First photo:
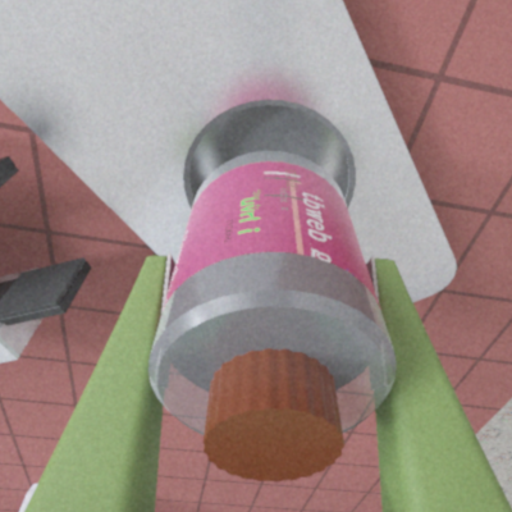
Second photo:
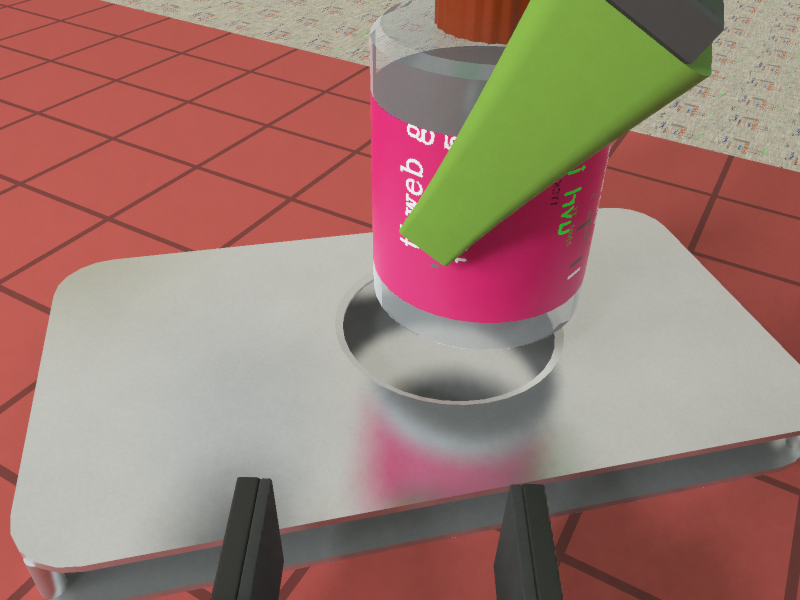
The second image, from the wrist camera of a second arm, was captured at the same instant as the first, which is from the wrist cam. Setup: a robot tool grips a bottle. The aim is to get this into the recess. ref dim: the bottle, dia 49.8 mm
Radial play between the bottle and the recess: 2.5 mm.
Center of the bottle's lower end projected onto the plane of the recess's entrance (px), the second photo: (470,326)
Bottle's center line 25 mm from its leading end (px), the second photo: (483,199)
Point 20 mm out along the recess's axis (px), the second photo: (455,257)
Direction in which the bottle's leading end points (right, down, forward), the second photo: [-0.01, 0.79, 0.61]
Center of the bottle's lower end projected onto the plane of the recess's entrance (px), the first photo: (269,201)
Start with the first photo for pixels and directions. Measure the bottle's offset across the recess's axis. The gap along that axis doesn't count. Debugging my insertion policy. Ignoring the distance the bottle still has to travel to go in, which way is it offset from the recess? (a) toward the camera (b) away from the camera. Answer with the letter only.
b
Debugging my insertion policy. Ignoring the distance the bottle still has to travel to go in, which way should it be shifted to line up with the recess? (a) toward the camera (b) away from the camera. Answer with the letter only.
a
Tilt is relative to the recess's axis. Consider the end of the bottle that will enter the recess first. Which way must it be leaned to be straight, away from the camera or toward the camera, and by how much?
Toward the camera, 2°
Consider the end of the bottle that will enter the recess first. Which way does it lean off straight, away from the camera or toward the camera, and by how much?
Away from the camera, 2°
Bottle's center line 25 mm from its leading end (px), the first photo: (270,268)
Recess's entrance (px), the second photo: (449,321)
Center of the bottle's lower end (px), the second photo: (475,288)
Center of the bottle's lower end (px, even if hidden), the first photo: (269,220)
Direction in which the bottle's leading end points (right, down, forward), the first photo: [-0.01, -0.59, 0.81]
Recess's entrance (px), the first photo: (269,186)
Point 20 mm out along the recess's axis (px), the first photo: (270,218)
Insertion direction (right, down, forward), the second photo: [-0.04, 0.78, 0.62]
